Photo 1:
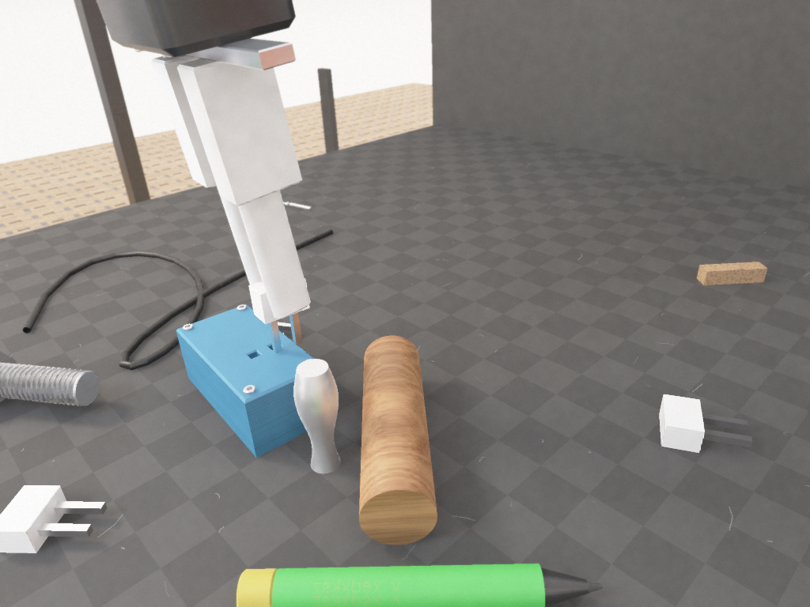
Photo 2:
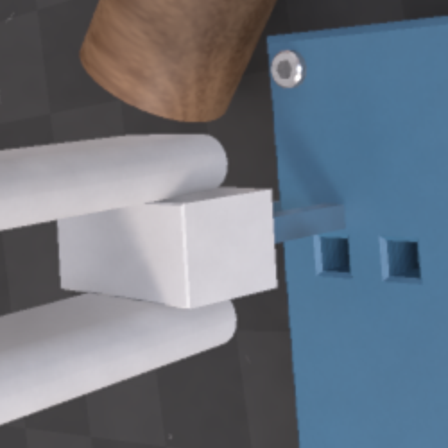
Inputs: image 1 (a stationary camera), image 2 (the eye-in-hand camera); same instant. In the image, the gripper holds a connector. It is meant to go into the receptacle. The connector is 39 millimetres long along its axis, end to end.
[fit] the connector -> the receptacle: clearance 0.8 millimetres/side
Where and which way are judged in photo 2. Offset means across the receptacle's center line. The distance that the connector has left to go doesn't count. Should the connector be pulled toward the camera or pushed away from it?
pulled

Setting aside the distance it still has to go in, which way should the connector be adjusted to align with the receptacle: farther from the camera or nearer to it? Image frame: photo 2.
Nearer

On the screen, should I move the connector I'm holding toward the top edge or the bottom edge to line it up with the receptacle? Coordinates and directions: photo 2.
bottom
